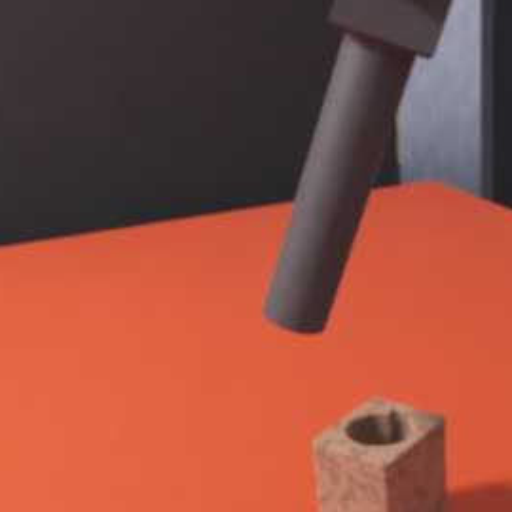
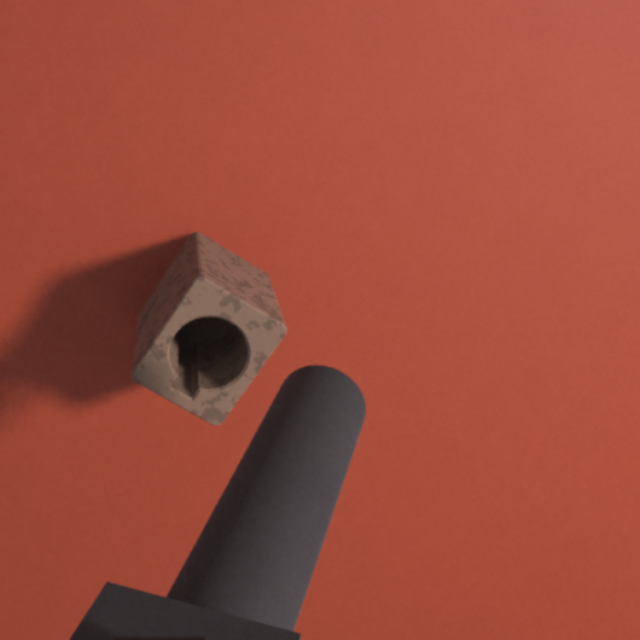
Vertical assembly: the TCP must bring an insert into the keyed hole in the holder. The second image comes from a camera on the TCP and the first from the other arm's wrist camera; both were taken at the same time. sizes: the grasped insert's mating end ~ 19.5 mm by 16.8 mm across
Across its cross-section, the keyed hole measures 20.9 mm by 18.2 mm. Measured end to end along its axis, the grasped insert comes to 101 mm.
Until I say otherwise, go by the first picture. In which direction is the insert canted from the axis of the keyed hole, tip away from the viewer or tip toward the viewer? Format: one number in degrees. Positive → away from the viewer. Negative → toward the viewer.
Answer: -1

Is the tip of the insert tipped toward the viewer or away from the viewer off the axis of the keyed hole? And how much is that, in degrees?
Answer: toward, 1°

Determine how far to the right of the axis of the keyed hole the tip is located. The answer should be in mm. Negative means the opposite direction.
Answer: -20.7

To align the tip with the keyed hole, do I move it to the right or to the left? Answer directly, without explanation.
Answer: right

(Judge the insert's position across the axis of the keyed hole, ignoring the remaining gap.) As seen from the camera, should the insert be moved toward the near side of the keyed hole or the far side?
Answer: far

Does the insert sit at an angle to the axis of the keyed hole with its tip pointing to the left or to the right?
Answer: left

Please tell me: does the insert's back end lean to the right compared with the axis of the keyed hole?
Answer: yes

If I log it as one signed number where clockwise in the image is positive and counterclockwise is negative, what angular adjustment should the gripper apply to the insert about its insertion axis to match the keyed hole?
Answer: 32°

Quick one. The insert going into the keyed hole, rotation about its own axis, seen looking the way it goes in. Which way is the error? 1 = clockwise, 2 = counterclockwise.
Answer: 2
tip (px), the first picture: (293, 320)
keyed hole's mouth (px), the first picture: (379, 428)
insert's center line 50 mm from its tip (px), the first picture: (354, 129)
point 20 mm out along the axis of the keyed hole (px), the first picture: (376, 361)
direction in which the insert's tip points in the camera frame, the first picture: [-0.30, 0.89, 0.35]
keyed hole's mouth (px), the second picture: (208, 354)
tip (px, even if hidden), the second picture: (322, 403)
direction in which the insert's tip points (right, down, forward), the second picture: [0.36, -0.36, 0.86]
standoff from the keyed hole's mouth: 33.9 mm
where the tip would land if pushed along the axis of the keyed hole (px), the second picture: (297, 336)
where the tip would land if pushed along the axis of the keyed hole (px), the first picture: (304, 437)
